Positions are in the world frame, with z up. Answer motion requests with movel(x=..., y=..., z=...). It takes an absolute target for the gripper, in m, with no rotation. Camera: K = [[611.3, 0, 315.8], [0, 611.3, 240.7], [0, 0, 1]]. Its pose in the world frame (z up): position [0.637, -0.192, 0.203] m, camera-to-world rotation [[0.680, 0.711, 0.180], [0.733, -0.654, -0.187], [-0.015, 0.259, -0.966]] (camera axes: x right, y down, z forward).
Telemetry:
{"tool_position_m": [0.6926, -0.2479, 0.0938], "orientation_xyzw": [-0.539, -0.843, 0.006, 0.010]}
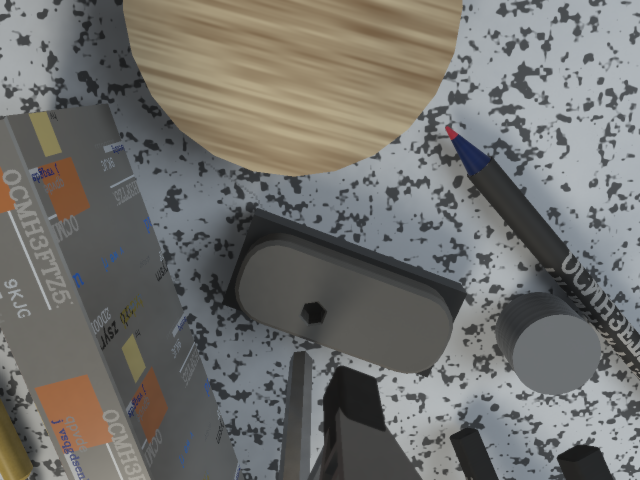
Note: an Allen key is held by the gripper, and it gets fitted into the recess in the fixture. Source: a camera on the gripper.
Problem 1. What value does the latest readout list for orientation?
[-0.539, -0.843, 0.006, 0.010]
